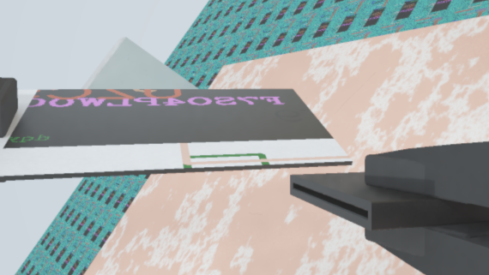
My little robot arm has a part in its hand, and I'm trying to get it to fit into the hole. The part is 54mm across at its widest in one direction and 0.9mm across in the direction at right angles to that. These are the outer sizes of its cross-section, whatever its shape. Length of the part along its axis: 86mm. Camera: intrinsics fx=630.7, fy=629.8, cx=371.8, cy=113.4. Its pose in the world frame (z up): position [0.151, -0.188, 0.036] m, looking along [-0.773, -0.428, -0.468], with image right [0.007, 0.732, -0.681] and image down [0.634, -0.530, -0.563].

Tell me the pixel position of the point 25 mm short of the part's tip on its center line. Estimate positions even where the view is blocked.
(206, 122)
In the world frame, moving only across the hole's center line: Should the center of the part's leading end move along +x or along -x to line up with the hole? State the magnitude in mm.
10.9 mm +x
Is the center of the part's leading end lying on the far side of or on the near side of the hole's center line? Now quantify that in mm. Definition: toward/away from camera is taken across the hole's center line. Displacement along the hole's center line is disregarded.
1.9 mm to the near side
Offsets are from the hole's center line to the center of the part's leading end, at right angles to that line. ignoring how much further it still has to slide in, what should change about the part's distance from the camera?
make it farther
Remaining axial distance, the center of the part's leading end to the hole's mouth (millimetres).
1.4 mm
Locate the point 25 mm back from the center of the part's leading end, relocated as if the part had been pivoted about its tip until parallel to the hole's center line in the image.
(207, 121)
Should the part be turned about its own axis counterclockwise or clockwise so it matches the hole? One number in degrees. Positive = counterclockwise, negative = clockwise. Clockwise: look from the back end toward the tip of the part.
+17
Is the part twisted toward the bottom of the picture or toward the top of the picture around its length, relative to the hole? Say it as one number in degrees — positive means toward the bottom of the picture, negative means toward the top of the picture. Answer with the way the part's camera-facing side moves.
+17
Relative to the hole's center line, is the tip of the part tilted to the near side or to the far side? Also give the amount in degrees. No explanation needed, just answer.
3° to the near side
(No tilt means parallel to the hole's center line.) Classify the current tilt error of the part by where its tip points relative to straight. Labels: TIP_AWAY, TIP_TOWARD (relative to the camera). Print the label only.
TIP_TOWARD
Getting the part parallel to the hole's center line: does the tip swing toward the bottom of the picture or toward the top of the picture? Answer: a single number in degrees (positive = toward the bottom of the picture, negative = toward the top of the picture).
+1
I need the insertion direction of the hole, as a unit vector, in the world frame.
[-0.29, 0.51, -0.81]
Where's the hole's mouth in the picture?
(323, 197)
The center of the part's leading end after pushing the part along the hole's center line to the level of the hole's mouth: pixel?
(324, 120)
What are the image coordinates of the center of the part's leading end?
(318, 120)
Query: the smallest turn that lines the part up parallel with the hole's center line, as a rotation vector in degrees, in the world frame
[-3, 1, 2]
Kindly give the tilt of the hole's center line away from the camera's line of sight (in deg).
72
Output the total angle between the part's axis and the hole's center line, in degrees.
3
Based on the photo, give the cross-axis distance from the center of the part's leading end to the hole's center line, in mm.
17.9
